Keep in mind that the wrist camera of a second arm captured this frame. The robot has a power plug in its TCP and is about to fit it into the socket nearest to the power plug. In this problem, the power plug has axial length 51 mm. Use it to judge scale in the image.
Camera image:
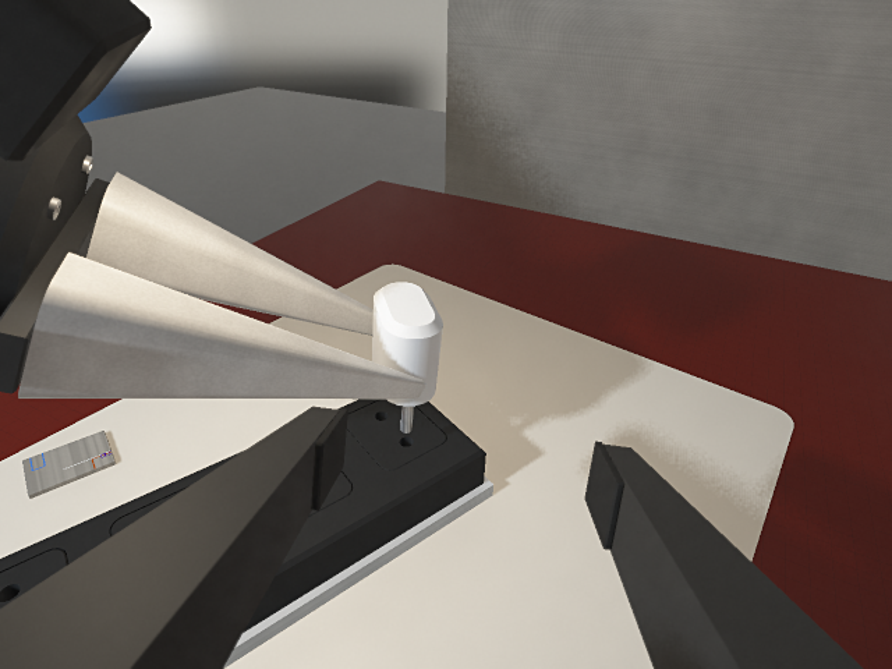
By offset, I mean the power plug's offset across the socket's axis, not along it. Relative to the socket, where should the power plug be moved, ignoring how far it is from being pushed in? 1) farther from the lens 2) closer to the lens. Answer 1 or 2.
1
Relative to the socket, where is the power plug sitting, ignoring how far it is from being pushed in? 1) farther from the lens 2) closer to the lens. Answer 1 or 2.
2
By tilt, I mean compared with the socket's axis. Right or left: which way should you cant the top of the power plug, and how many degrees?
Left, 4.6 degrees
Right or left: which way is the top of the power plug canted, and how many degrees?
Right, 4.6 degrees
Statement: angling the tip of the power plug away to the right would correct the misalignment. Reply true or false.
true
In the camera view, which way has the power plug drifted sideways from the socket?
To the right
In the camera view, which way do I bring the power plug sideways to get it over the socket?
To the left
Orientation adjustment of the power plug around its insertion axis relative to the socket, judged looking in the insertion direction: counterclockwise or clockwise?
counterclockwise
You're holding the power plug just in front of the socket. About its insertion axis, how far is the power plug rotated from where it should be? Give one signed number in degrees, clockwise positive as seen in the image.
+20.4°
